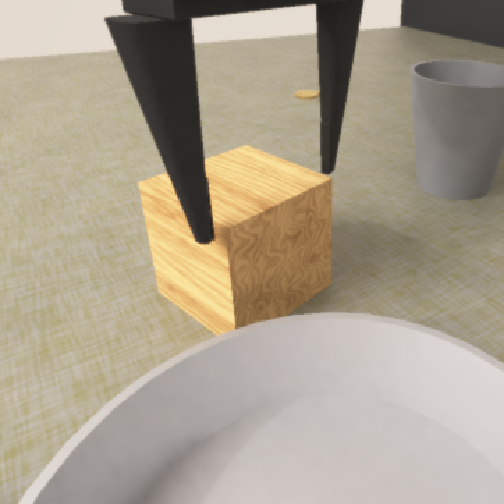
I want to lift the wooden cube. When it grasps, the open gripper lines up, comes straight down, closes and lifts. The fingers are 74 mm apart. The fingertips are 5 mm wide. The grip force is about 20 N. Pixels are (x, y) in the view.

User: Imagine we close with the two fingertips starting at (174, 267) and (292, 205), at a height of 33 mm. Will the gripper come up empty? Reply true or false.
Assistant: false
